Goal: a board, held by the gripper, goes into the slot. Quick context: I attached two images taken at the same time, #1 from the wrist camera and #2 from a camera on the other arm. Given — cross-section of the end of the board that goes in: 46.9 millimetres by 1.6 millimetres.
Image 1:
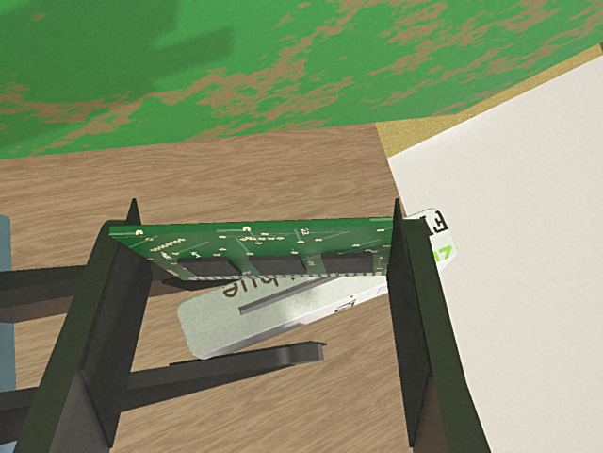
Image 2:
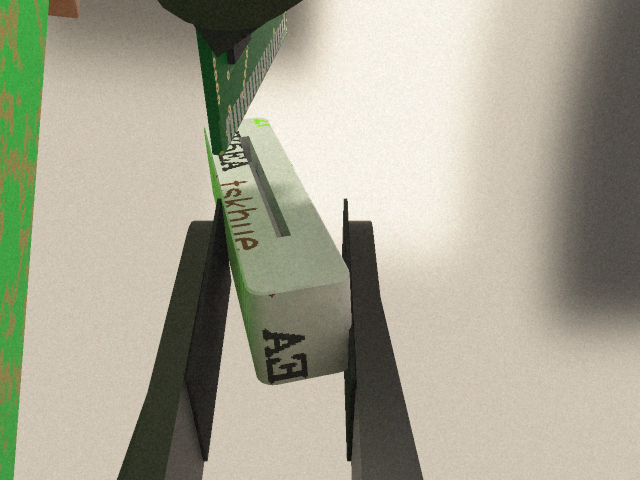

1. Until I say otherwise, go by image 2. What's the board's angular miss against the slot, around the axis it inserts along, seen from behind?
21 degrees clockwise

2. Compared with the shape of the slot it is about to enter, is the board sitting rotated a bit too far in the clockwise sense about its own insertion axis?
Yes

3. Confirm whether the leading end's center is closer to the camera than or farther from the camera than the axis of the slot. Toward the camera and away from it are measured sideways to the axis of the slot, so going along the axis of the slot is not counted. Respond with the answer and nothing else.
closer

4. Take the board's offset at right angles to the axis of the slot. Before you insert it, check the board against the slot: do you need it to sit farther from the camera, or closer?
Farther

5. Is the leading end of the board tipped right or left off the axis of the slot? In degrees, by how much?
1° left

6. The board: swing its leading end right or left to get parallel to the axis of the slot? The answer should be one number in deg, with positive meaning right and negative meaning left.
1

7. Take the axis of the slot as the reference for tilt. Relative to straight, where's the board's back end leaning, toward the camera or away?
It's leaning toward the camera.

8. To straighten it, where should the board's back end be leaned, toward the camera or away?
It should be leaned away from the camera.

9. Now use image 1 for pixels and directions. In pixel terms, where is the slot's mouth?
[325, 278]

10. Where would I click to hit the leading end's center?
[283, 274]

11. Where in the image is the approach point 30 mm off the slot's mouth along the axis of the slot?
[330, 248]

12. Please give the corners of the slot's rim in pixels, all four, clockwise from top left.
[238, 307], [406, 242], [410, 250], [240, 315]

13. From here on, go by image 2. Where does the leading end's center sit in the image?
[256, 84]

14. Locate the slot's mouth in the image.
[260, 178]

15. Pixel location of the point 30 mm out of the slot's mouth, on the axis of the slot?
[242, 10]

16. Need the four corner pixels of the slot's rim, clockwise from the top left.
[238, 137], [248, 136], [291, 235], [277, 237]

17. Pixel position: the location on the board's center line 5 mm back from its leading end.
[253, 53]

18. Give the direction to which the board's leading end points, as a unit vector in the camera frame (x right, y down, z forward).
[0.03, 0.82, 0.58]

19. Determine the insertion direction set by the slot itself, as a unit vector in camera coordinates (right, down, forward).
[0.06, 0.88, 0.48]

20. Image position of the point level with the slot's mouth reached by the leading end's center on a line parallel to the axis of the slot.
[268, 203]

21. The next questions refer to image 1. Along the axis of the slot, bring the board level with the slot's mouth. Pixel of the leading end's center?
[285, 292]
